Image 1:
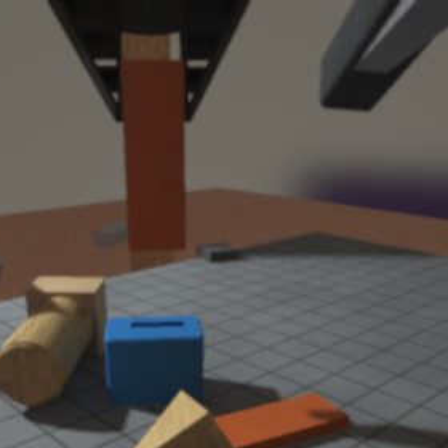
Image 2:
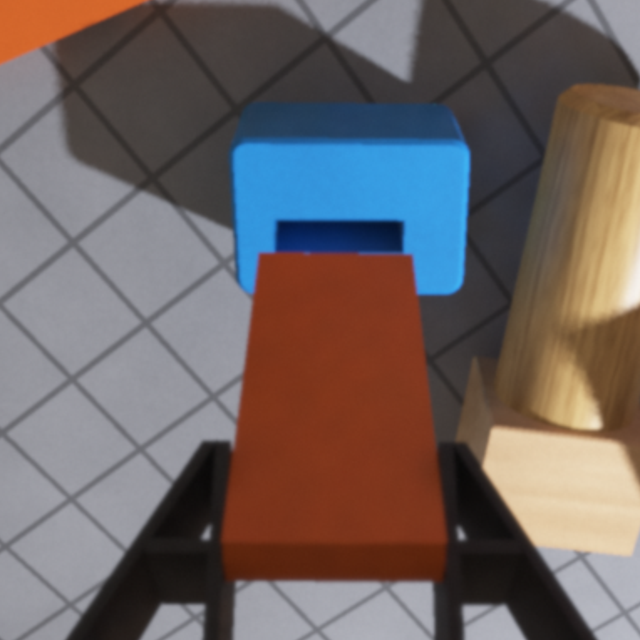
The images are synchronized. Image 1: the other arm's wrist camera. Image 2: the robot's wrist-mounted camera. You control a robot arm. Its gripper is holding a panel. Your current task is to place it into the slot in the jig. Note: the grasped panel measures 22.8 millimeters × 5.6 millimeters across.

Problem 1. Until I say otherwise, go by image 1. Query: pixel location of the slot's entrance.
[157, 324]

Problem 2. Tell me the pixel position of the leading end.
[157, 249]

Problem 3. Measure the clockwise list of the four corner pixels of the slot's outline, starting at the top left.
[131, 322], [183, 321], [184, 326], [131, 327]

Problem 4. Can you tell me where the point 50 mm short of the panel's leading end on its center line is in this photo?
[153, 113]

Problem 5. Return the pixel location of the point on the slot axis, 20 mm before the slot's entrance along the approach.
[156, 279]

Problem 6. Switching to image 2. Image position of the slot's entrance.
[339, 236]

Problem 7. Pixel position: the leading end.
[335, 270]

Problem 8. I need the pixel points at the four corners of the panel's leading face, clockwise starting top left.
[258, 251], [412, 253], [411, 288], [260, 285]

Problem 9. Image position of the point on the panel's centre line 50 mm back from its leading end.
[335, 465]

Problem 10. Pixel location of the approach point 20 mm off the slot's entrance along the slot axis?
[339, 274]

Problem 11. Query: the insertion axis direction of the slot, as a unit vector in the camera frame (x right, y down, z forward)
[-0.04, -0.53, 0.85]

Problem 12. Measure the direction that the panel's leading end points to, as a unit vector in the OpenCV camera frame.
[-0.03, -0.63, 0.77]

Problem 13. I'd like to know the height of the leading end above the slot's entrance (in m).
0.0339 m

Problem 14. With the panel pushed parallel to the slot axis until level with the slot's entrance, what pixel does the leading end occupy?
[336, 206]

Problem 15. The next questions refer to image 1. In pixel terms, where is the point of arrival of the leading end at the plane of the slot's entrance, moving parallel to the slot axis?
[159, 328]

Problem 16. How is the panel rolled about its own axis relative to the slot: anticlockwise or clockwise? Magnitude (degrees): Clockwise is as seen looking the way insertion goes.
Clockwise, 1°

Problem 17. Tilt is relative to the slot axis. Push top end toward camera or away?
toward

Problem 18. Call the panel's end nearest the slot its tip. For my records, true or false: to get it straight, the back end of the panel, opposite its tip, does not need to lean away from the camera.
True

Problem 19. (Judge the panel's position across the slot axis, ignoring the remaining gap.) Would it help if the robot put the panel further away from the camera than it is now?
Yes

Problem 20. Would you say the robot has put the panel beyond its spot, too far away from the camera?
No

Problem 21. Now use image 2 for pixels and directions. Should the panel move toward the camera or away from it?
away

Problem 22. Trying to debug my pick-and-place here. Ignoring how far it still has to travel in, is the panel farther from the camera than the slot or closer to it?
Closer
